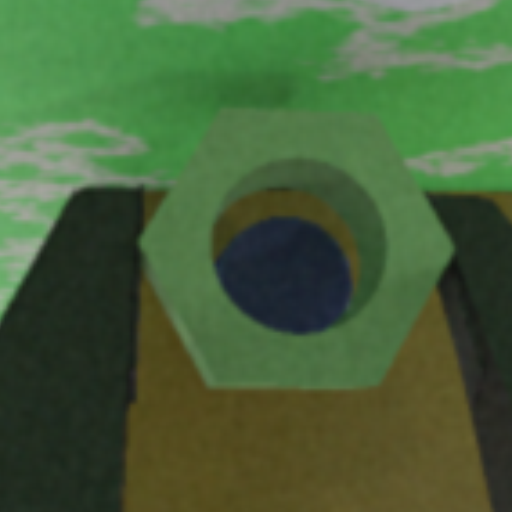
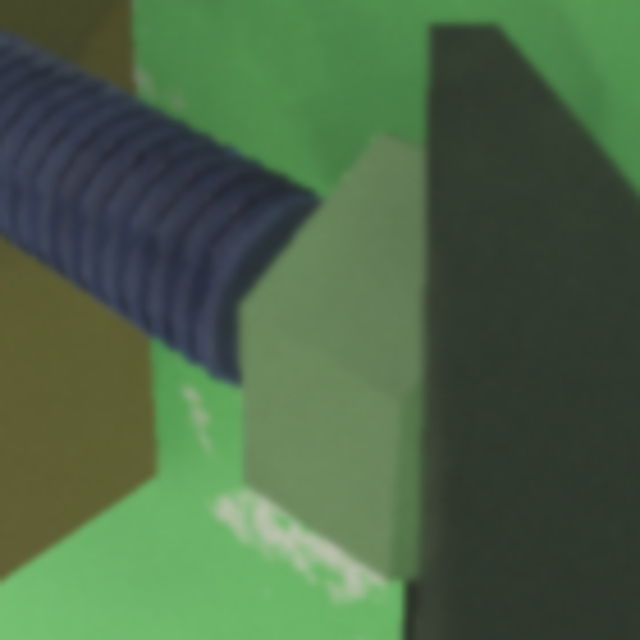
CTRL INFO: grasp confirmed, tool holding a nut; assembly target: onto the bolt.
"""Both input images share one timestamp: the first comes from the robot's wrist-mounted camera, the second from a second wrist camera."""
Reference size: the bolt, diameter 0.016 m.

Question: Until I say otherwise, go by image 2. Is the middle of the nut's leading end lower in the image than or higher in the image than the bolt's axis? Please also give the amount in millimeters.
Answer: 1.9 mm higher
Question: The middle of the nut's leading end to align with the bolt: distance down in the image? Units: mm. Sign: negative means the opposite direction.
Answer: 1.9
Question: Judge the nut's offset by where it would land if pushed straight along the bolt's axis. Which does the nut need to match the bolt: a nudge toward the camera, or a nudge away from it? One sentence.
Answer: It needs a nudge away from the camera.
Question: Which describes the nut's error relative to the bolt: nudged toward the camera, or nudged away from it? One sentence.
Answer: It's nudged toward the camera.
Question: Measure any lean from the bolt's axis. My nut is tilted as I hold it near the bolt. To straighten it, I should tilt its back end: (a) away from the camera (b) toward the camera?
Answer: a
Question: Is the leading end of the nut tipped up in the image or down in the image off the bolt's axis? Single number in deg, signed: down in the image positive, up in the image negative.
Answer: 1
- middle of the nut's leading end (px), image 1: [281, 265]
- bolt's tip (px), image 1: [286, 283]
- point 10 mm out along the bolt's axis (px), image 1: [303, 270]
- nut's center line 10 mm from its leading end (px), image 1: [294, 250]
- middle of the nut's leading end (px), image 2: [370, 315]
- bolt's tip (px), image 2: [285, 297]
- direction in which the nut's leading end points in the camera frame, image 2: [-0.69, -0.42, 0.59]
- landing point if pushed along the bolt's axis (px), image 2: [294, 271]
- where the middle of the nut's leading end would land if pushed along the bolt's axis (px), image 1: [270, 275]
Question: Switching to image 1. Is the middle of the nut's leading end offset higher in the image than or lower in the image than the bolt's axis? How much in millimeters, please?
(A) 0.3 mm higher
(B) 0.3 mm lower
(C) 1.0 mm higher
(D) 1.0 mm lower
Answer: C
